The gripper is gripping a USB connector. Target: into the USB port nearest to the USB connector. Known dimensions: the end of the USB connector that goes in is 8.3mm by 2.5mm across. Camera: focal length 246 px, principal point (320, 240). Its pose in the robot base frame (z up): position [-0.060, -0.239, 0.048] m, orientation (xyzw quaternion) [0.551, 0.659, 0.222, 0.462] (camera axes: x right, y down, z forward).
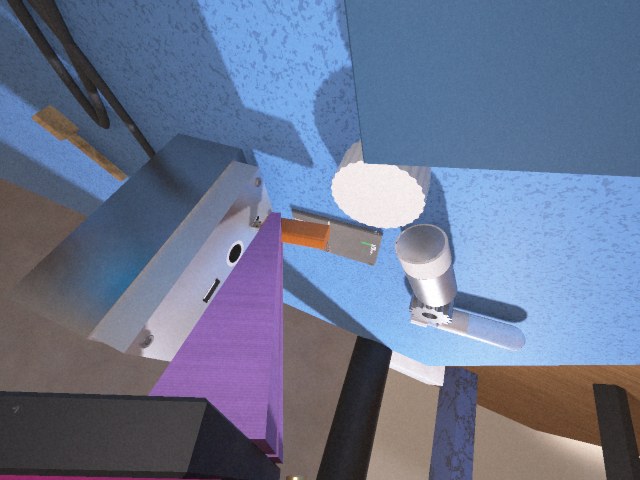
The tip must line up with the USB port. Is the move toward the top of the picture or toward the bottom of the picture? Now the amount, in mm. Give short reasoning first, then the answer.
Tip at (253, 225), USB port at (255, 221)
Gap along the axis ≈ 0.6 mm
Pushed straight in, it lands at (252, 224)
Its miss has a component of 3.7 px toward the bottom of the picture
Scale that way ≈ 1.69 px/mm
Offset = 3.7 / 1.69 = 2.2 mm
Answer: up, 2.2 mm
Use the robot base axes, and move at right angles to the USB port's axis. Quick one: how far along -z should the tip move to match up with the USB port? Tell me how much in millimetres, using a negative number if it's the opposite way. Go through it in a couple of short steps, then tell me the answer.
Move toward the bottom of the picture ≈ -2.2 mm, along [0.47, 0.00, 0.88]
Move to the far side ≈ 2.0 mm, along [0.88, 0.00, -0.47]
z: -2.2 × 0.88 + 2.0 × -0.47 = -2.9 mm
Answer: 2.9
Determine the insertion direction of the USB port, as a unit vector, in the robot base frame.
[0.00, -1.00, 0.00]
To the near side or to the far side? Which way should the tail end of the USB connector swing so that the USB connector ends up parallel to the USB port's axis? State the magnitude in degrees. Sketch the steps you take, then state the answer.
If it were straight, the USB connector would be seen about 62° from end-on
It's seen about 63° from end-on
Its tail end leans 63 - 62 = 1° to the far side, so its tip points to the near side
Answer: near side, 1°
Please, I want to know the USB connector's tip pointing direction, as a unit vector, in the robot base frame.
[0.06, -0.99, 0.12]
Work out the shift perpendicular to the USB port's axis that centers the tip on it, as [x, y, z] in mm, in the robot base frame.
[0.8, 0.0, -2.9]
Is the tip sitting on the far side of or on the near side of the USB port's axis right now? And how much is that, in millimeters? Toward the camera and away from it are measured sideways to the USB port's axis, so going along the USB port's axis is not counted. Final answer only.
near side, 2.0 mm
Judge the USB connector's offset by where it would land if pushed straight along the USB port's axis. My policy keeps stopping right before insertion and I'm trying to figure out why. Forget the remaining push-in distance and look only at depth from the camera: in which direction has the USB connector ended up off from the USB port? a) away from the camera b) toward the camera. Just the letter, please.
b
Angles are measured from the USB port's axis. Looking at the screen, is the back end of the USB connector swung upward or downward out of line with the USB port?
upward
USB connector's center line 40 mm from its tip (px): (319, 236)
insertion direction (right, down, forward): [-0.93, -0.29, 0.22]
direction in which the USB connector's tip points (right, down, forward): [-0.96, -0.17, 0.20]
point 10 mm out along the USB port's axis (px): (270, 226)
